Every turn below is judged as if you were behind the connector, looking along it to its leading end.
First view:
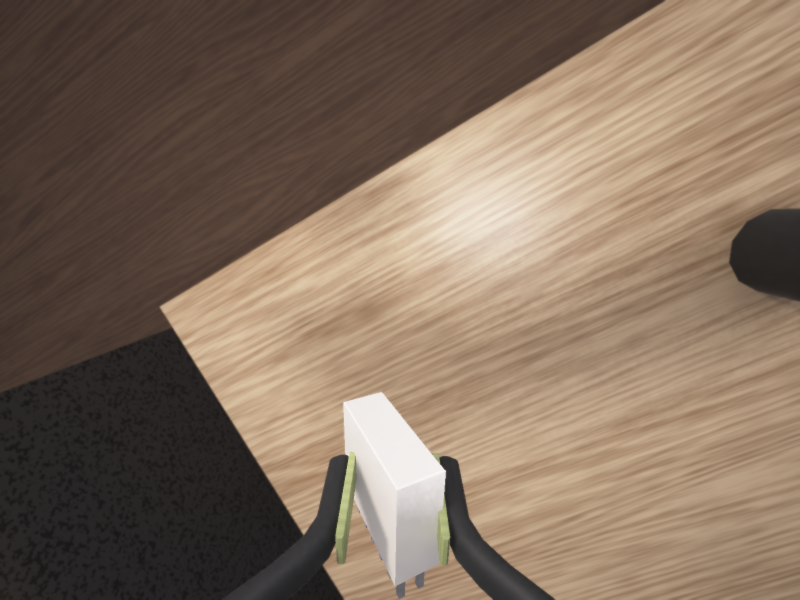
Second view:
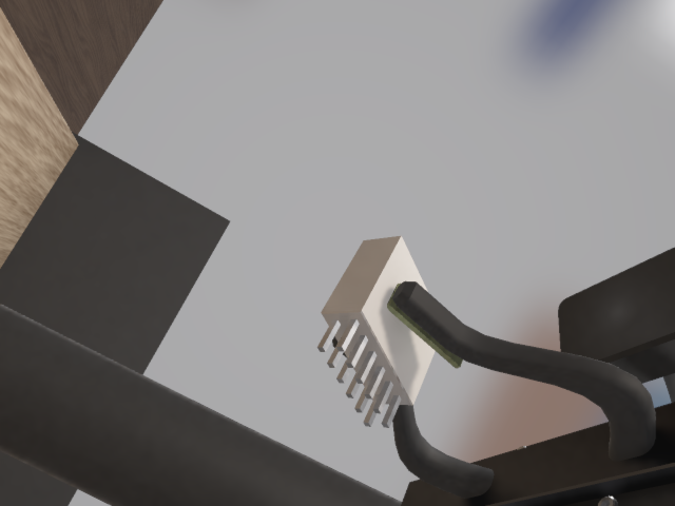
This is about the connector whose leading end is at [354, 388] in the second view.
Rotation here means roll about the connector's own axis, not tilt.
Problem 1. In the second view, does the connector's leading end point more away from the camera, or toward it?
toward
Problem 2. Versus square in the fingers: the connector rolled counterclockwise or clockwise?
counterclockwise
